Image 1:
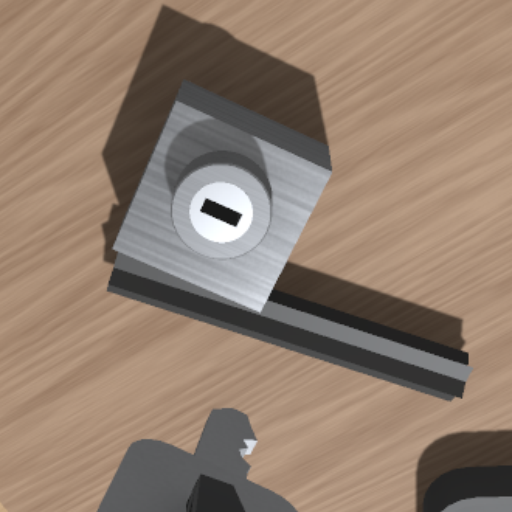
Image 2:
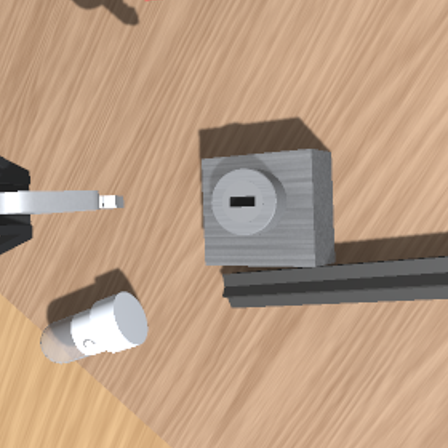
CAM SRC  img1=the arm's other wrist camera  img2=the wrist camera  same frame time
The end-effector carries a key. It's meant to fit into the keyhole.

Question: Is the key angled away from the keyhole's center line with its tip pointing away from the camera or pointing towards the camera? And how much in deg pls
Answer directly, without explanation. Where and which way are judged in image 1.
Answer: Away, 2°

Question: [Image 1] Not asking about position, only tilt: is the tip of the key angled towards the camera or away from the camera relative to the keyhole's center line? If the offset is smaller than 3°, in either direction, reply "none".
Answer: none

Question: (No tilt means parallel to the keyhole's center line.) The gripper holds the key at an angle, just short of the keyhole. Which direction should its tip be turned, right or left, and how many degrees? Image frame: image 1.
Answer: Left, 7 degrees

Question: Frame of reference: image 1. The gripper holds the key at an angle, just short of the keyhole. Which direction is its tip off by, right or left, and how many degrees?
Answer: Right, 7 degrees

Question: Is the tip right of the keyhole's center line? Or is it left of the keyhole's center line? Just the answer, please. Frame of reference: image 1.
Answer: Right

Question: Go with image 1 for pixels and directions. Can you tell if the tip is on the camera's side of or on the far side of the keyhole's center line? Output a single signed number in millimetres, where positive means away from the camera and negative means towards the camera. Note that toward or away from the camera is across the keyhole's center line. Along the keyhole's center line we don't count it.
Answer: 2.7

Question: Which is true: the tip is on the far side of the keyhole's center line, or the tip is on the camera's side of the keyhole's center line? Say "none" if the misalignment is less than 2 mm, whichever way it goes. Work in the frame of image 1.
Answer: Far side
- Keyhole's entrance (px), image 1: [221, 212]
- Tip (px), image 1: [236, 418]
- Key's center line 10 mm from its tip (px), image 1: [226, 448]
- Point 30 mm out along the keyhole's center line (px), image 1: [214, 261]
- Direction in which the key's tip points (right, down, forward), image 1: [0.15, -0.41, 0.90]
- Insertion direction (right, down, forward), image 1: [0.03, -0.45, 0.89]
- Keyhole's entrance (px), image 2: [242, 201]
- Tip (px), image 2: [119, 202]
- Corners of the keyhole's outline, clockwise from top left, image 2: [229, 197], [255, 195], [255, 206], [229, 207]
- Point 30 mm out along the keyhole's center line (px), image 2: [202, 201]
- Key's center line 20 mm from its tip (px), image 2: [59, 203]
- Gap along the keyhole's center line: 87.6 mm
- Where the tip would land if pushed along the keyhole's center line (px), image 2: [263, 201]
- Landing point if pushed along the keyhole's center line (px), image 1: [250, 226]

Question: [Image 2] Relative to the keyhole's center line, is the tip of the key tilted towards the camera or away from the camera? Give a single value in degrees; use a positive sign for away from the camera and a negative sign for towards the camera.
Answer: -7
